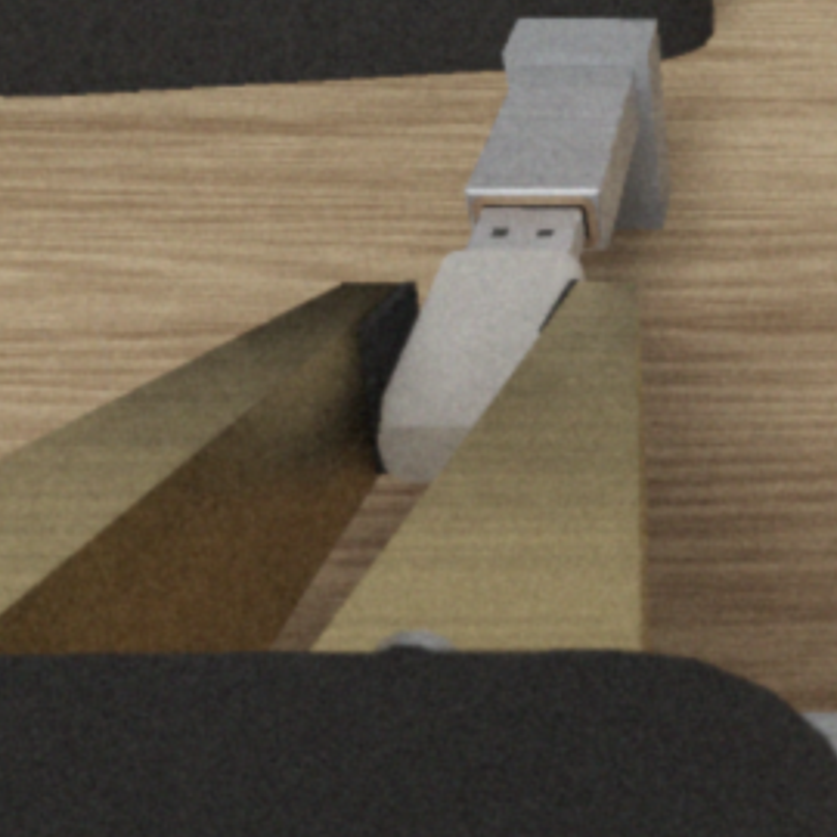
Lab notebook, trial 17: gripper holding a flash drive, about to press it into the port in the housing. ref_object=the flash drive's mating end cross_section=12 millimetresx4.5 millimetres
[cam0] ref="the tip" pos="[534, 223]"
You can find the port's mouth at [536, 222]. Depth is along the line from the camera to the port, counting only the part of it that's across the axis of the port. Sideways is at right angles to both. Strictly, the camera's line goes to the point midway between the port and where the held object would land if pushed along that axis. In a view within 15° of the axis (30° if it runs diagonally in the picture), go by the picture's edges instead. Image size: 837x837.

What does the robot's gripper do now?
It's lined up and straight, so guide it straight in.

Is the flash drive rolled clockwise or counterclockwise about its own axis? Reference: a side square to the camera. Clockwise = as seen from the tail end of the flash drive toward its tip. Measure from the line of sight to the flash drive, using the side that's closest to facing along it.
Counterclockwise

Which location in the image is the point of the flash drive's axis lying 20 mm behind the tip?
[500, 319]

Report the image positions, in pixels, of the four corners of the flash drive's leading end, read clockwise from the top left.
[482, 207], [581, 207], [585, 238], [487, 238]

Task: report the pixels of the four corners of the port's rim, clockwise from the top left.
[481, 204], [585, 204], [590, 239], [487, 239]

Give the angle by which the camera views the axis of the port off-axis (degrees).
34

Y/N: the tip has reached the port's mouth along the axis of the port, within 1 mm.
Yes

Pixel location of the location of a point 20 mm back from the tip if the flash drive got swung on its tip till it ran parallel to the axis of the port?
[500, 319]

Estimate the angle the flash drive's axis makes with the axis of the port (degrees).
0
